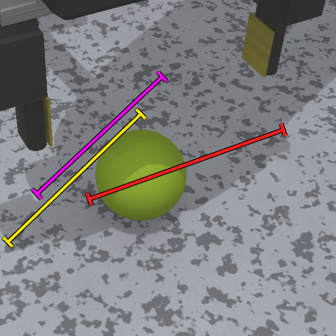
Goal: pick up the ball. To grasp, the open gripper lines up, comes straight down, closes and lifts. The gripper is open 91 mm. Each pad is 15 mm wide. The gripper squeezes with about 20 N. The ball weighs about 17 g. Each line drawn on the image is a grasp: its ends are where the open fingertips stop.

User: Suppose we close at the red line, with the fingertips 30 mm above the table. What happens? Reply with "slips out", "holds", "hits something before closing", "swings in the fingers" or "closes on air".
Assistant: slips out
